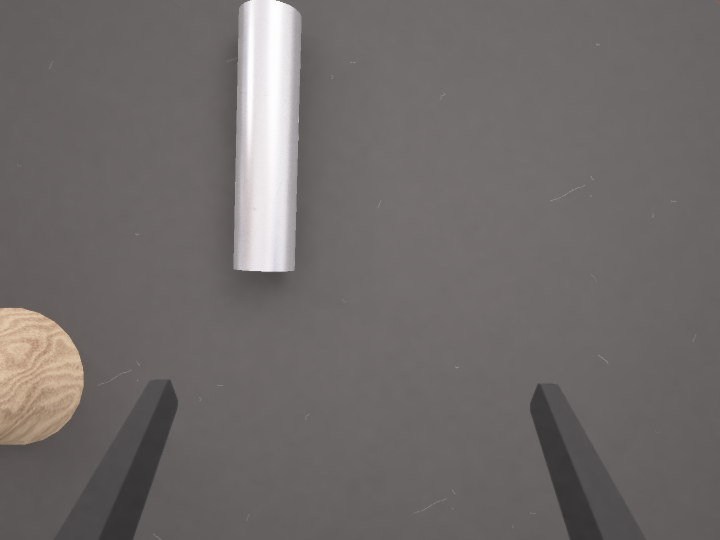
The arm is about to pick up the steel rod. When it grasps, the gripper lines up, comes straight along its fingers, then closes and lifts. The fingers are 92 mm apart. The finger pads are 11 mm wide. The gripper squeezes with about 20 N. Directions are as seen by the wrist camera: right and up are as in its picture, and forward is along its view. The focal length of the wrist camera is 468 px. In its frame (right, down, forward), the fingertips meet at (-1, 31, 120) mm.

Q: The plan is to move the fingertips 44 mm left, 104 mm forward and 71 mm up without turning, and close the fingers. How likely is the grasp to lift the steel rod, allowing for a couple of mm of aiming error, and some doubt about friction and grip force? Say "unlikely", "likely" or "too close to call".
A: likely

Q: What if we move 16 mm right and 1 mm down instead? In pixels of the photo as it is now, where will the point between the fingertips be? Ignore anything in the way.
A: (418, 396)

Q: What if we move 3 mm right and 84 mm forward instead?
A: (364, 341)

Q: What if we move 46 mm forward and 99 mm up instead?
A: (356, 80)
